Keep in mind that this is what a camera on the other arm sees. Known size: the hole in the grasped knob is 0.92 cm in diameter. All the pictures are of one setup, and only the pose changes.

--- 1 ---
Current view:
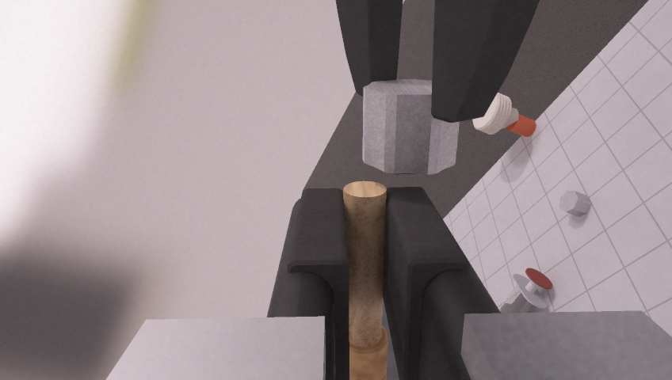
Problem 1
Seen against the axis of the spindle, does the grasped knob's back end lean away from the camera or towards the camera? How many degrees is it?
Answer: 0°

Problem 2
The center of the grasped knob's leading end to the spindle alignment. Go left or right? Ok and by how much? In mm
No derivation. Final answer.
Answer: left, 8.9 mm

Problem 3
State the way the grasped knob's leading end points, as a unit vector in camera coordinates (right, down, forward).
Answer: [0.01, 0.92, 0.39]

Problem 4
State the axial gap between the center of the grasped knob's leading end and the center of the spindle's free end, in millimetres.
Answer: 4.3 mm

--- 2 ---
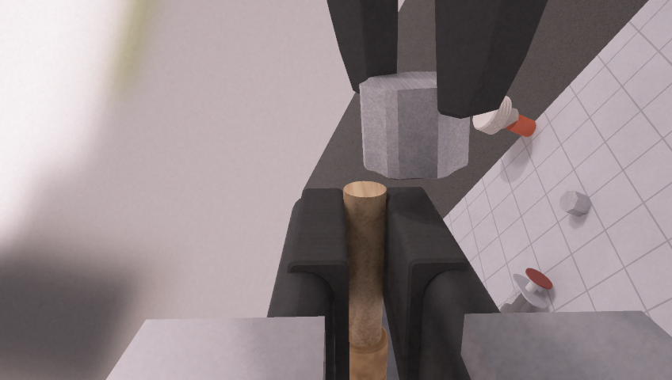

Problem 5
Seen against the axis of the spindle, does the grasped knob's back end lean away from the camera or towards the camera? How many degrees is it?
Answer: towards, 1°

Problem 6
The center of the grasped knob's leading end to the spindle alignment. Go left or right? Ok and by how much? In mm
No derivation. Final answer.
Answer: left, 9.7 mm

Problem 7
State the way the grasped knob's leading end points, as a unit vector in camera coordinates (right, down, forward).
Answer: [0.07, 0.92, 0.39]

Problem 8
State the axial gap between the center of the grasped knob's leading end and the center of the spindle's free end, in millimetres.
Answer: 7.0 mm

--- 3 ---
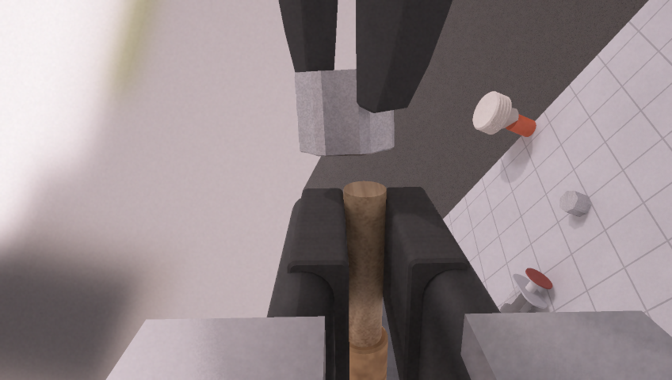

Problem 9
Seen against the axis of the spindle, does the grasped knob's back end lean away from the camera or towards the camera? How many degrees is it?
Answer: away, 8°

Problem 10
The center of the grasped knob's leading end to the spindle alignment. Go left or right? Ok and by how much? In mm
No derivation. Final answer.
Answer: right, 3.8 mm

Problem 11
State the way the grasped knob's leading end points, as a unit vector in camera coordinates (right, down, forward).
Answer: [0.05, 0.96, 0.26]

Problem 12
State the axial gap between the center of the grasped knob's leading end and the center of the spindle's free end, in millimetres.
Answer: 7.7 mm

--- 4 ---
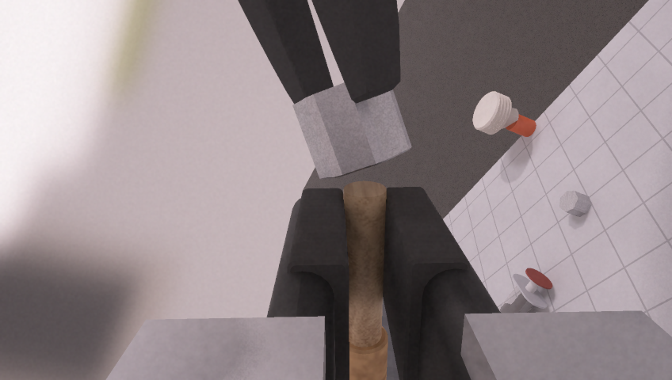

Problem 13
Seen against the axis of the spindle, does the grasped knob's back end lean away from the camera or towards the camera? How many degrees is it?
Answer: away, 12°

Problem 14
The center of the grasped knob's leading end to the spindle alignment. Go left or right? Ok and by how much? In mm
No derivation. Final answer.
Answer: left, 0.1 mm

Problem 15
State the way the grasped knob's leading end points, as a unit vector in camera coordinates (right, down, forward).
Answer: [0.34, 0.93, 0.15]

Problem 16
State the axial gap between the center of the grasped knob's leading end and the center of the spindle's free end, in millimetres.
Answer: 5.7 mm

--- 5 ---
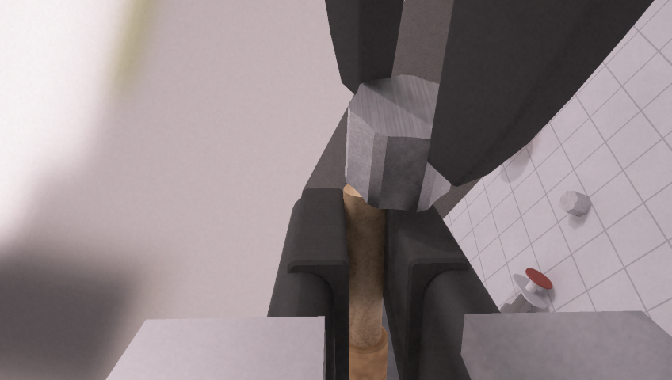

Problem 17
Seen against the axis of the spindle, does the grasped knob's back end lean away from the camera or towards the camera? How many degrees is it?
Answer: towards, 20°

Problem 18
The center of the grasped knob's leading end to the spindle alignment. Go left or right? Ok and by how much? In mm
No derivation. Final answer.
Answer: left, 6.3 mm

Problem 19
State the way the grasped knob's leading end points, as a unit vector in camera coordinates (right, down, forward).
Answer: [-0.03, 0.73, 0.69]

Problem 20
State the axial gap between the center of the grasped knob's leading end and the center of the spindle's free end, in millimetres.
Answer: 5.3 mm

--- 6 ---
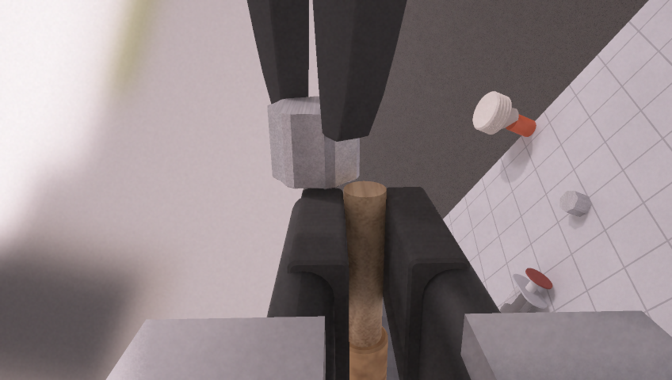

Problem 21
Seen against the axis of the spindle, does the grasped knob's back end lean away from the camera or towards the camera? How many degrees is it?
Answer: 0°

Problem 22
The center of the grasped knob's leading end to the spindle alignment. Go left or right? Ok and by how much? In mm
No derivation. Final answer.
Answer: right, 10.5 mm

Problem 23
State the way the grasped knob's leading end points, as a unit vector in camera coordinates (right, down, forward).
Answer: [0.01, 0.92, 0.39]

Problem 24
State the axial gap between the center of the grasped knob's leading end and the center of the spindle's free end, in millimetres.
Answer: 0.2 mm
